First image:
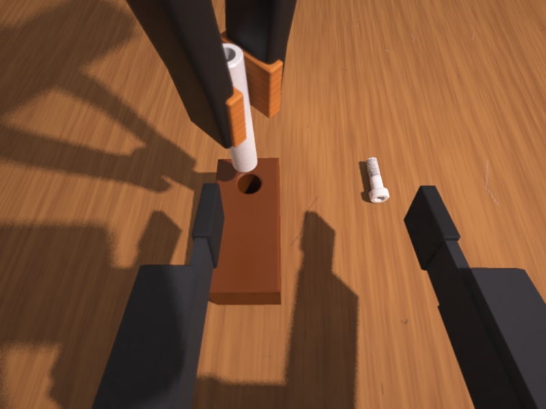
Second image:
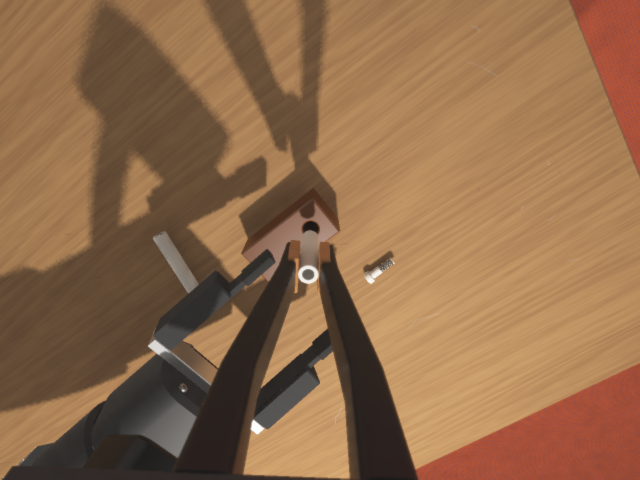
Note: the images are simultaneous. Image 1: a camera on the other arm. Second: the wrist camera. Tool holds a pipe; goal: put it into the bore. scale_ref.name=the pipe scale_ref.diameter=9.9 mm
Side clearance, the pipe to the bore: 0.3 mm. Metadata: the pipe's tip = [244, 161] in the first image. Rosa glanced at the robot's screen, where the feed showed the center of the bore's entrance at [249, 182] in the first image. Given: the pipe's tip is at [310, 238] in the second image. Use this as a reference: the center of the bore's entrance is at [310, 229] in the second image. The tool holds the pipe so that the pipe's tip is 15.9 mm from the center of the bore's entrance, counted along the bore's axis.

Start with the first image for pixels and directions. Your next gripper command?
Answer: It's lined up and straight, so slide it straight in.
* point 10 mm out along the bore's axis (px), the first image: [246, 170]
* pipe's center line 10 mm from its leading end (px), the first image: [241, 146]
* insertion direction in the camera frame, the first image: [0.04, 0.46, 0.89]
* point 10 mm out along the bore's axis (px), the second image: [310, 234]
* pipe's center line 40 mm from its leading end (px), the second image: [308, 267]
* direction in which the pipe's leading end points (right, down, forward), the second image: [-0.01, -0.37, 0.93]
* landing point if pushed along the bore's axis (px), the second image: [310, 229]
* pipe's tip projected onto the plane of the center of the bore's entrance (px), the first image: [249, 182]
